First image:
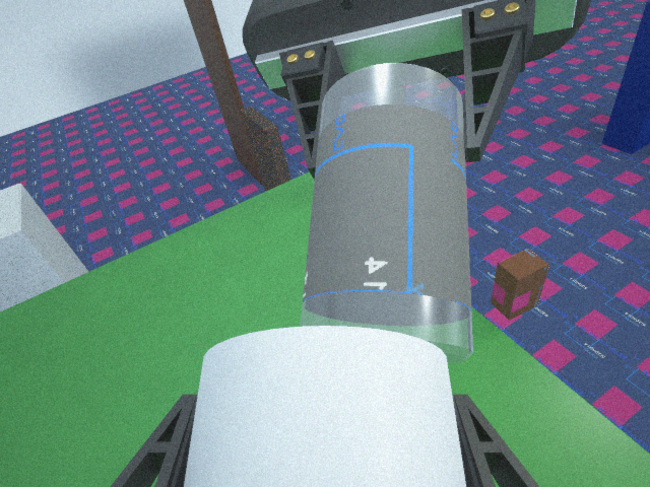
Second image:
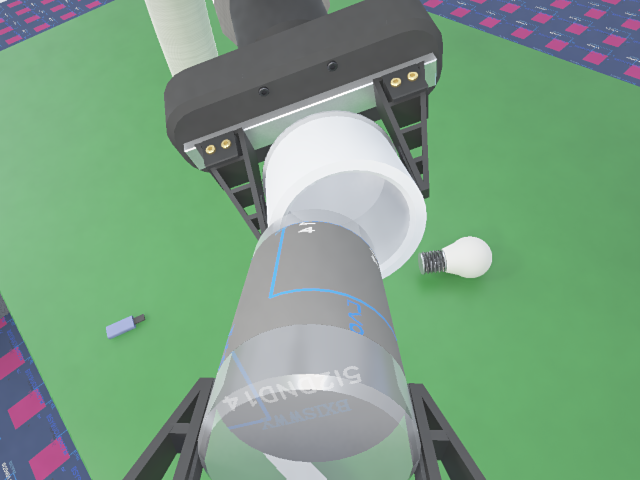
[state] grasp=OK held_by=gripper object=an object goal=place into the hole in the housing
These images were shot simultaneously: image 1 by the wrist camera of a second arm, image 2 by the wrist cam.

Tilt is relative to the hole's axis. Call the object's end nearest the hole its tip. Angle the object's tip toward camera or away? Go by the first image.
toward

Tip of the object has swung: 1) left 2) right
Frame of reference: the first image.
1

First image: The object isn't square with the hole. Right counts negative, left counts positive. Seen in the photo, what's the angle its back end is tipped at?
-5°

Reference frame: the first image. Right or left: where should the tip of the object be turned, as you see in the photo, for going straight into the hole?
right

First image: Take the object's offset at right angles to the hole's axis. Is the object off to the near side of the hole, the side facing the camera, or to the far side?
far

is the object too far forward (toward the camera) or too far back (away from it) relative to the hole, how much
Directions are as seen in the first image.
too far back, 6.9 mm

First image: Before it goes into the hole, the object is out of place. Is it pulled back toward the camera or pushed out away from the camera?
Pushed out

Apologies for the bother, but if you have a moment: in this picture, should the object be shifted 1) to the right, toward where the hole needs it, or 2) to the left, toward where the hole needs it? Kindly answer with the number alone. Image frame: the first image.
2

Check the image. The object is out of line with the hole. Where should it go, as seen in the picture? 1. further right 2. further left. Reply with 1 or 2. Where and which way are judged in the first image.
2
